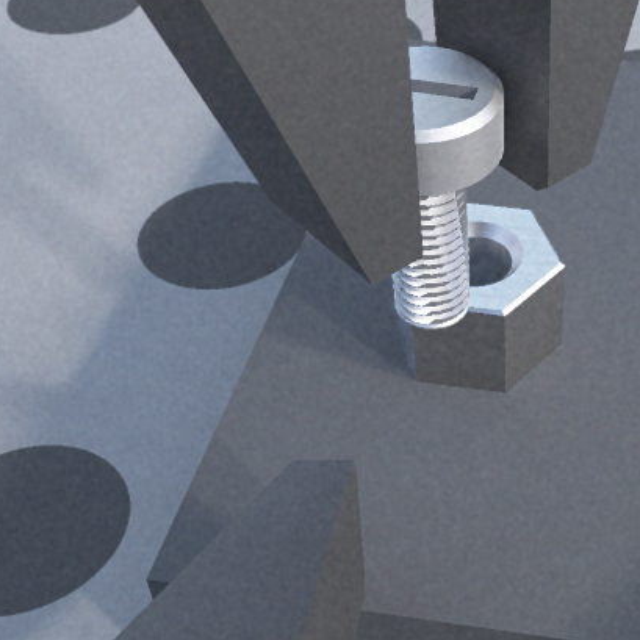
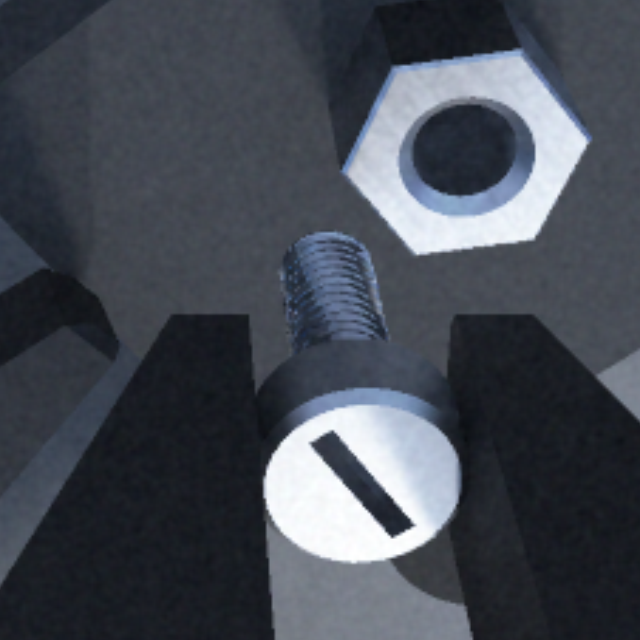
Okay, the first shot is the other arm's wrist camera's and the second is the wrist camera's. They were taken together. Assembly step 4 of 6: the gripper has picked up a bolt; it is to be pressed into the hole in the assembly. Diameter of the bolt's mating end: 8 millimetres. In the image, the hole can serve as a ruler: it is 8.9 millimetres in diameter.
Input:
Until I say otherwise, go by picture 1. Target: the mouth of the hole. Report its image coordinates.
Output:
[473, 253]
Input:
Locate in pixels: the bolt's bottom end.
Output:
[432, 305]
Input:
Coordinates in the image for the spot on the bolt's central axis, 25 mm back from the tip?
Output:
[421, 109]
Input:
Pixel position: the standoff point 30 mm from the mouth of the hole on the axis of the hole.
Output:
[465, 29]
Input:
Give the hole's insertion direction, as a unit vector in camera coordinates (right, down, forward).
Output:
[-0.02, 0.74, 0.67]
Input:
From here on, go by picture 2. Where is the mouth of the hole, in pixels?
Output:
[466, 158]
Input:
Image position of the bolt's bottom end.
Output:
[326, 268]
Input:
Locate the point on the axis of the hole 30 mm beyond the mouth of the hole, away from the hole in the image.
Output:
[537, 369]
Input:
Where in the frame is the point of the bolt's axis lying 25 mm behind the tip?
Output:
[358, 461]
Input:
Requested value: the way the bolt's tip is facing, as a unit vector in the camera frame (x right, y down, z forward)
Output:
[-0.01, -0.43, 0.90]
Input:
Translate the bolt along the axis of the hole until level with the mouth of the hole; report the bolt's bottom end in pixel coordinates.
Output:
[321, 238]
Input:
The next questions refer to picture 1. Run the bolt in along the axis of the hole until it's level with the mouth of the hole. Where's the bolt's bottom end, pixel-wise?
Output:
[434, 337]
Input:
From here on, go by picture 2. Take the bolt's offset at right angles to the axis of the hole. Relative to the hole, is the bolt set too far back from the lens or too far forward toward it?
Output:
Too far back from the lens, 5 mm.
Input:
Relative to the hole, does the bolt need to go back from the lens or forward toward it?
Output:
Forward toward the lens, 5 mm.
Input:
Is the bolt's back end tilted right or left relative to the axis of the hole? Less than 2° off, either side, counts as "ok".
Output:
ok
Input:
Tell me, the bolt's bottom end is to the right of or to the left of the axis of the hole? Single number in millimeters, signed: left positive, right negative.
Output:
+14
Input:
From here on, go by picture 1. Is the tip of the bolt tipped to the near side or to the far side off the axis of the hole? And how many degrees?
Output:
0°
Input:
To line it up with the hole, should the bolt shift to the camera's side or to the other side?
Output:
the other side
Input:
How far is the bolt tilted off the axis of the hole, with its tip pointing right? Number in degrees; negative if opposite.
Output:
0
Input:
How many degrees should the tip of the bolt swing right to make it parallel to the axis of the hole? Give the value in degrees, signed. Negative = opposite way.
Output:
0
